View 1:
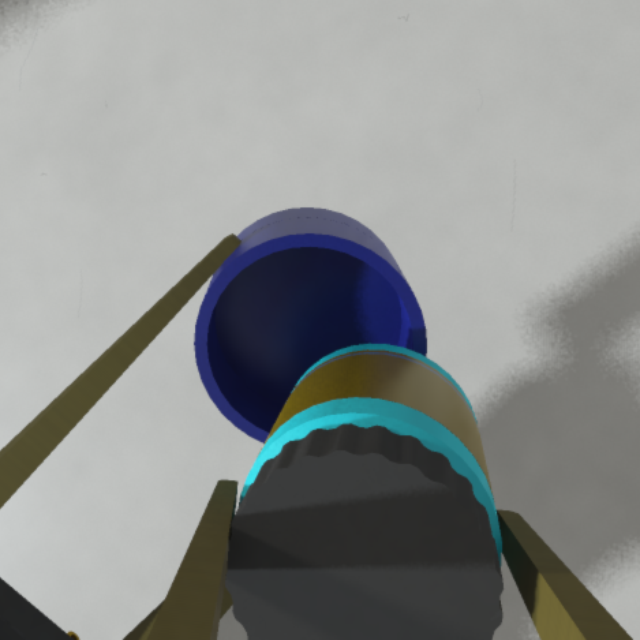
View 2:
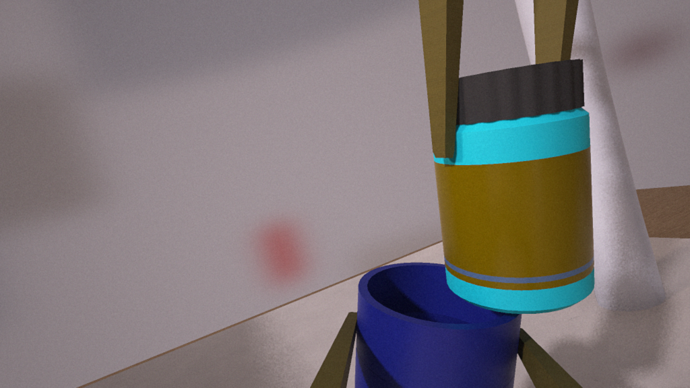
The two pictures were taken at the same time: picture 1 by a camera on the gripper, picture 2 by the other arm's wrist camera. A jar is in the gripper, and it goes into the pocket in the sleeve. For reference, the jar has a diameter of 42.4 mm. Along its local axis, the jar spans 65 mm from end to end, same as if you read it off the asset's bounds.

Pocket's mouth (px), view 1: (308, 346)
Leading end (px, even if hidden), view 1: (378, 434)
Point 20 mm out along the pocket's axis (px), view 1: (310, 378)
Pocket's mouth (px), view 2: (436, 289)
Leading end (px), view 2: (515, 283)
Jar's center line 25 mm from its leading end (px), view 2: (510, 207)
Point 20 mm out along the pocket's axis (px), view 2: (441, 231)
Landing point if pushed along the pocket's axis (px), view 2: (514, 299)
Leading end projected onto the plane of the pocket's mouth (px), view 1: (376, 424)

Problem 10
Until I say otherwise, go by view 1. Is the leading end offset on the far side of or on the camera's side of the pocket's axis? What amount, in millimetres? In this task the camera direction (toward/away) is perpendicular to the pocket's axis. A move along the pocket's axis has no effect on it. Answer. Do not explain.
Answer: 21 mm to the far side

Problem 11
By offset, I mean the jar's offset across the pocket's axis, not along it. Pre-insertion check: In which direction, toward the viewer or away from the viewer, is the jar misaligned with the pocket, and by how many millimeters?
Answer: Away from the viewer, 21 mm

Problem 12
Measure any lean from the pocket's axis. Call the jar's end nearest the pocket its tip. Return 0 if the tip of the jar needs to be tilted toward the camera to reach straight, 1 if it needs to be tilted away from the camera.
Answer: 0

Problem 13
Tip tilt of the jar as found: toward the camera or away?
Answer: As found, the tip is tilted 7° away from the camera.

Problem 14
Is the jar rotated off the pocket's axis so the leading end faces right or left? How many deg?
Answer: 8° right

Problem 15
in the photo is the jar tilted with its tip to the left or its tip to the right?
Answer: right

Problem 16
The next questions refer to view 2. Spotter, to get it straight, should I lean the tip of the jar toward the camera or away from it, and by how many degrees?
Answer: Toward the camera, 4°

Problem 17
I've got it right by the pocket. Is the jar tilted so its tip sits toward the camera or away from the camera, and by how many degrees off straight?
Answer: Tip away from the camera, 4°

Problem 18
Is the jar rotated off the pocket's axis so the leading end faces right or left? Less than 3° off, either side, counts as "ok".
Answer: Right

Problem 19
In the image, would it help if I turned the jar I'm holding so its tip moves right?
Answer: No
